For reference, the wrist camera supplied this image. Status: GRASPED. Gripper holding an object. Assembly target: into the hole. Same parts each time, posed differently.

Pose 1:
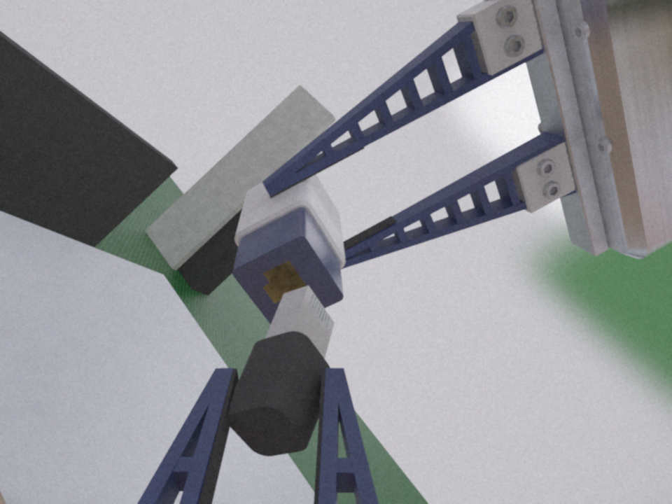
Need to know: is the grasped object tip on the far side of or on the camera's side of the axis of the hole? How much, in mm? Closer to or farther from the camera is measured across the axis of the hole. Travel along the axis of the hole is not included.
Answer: 1.6 mm to the camera's side
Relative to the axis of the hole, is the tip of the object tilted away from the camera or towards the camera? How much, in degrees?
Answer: 6.7° towards
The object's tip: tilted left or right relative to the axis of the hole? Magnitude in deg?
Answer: 13.0° right
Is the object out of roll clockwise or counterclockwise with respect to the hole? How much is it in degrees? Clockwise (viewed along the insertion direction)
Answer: 1.0° counterclockwise
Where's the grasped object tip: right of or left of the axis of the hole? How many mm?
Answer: 5.0 mm right
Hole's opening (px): [288, 285]
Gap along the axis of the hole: 11.2 mm

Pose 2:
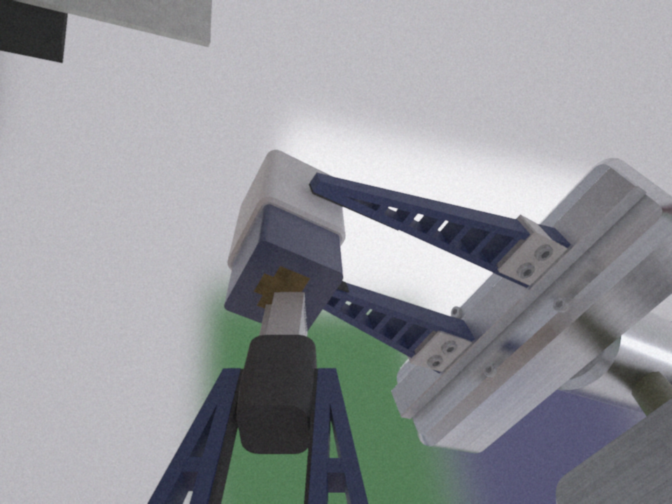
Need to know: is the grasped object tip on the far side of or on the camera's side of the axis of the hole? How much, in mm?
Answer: 5.3 mm to the far side
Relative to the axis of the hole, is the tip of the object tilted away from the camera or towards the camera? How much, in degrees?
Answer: 1.8° away
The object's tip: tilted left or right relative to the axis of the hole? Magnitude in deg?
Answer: 3.9° right
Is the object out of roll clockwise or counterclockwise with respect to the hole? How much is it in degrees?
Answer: 30.6° counterclockwise
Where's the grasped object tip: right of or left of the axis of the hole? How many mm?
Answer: 2.1 mm right
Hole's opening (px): [283, 292]
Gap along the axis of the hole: 0.6 mm
